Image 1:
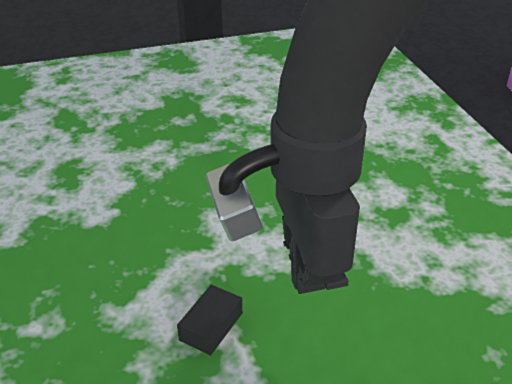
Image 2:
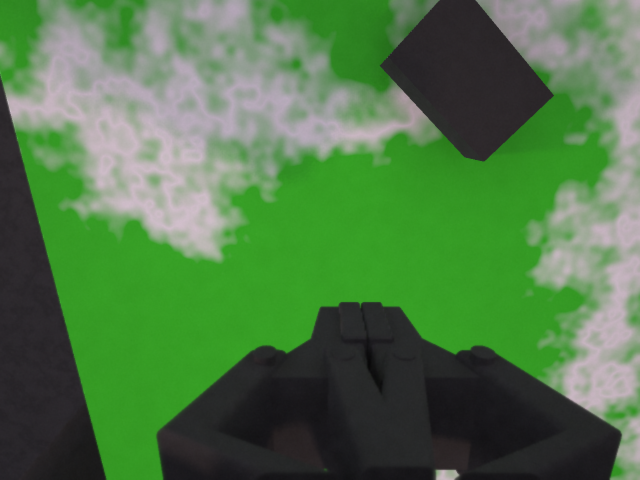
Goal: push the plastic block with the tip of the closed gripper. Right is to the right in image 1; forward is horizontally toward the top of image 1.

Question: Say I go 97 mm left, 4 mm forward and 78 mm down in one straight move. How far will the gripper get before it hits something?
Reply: About 103 mm
